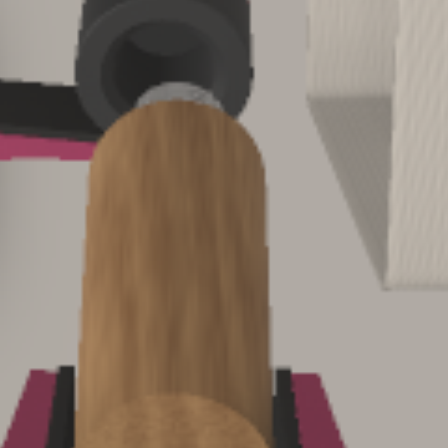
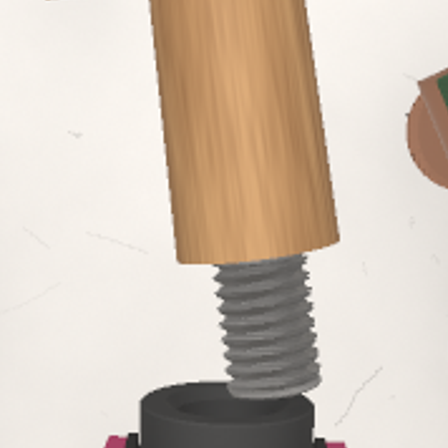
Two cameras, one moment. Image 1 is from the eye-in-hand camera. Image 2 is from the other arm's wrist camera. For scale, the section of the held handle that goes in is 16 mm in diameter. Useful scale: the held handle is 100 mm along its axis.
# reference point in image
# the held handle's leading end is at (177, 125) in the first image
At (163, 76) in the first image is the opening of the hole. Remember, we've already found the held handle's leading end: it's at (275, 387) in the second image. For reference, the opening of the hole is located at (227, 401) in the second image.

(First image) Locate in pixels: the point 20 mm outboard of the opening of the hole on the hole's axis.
(161, 141)
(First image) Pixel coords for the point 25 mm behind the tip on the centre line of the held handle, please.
(176, 189)
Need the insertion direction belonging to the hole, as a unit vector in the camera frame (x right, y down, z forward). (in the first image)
[0.03, -0.58, 0.82]
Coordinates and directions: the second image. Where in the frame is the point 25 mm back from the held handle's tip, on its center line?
(256, 236)
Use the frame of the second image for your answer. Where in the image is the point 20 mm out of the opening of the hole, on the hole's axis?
(229, 279)
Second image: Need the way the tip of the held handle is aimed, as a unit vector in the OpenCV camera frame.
[0.13, 0.97, 0.18]
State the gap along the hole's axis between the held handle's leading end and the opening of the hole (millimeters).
2
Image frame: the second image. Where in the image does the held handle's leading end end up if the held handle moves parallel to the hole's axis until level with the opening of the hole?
(274, 398)
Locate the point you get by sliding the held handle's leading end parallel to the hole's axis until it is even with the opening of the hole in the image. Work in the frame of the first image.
(177, 119)
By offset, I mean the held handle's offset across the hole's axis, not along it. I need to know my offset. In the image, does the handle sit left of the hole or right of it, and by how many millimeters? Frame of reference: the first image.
Right of it, 2 mm
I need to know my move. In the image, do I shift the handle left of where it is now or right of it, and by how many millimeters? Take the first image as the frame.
Left of it, 2 mm
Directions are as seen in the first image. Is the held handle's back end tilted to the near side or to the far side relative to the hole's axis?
Near side
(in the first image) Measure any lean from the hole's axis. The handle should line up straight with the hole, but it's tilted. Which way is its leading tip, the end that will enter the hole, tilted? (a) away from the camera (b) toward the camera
a
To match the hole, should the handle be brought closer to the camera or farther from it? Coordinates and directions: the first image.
Closer
